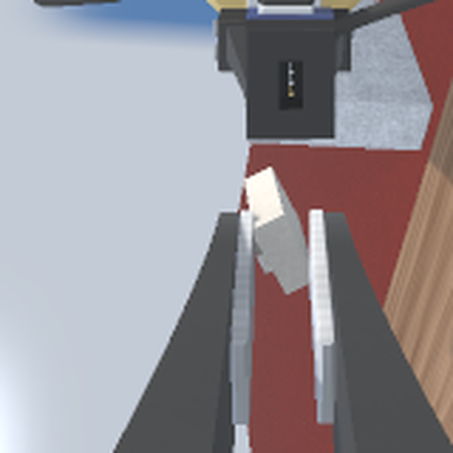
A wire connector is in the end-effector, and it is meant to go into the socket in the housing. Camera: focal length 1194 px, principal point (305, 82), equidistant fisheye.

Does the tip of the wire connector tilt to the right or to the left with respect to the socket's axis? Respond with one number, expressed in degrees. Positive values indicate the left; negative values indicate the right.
+6

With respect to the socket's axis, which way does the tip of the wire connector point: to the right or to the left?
left

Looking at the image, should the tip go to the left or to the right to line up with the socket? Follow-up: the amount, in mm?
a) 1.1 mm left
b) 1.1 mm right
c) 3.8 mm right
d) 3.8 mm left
c

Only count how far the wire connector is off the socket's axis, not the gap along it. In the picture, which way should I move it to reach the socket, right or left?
right

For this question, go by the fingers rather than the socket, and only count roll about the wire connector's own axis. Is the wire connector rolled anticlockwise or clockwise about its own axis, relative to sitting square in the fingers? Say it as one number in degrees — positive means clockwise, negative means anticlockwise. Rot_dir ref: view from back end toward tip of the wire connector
-26

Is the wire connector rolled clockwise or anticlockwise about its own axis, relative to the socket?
anticlockwise

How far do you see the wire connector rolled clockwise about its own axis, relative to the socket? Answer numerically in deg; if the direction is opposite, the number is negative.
-26

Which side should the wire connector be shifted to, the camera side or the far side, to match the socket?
The camera side, 1.6 mm.

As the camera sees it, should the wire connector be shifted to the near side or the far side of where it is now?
the near side

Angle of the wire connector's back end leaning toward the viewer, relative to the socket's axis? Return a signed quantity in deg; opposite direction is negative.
0

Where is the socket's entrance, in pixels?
(290, 85)

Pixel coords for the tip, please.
(271, 198)

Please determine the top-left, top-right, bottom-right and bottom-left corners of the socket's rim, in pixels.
(278, 61), (303, 61), (303, 109), (278, 109)

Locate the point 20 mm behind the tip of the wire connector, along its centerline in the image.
(283, 248)

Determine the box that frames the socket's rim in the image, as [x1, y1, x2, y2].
[278, 61, 303, 109]

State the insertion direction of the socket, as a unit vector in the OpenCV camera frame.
[-0.02, -0.28, 0.96]

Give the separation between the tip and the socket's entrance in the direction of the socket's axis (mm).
61.1 mm

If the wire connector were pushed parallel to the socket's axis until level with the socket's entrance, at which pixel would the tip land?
(273, 93)
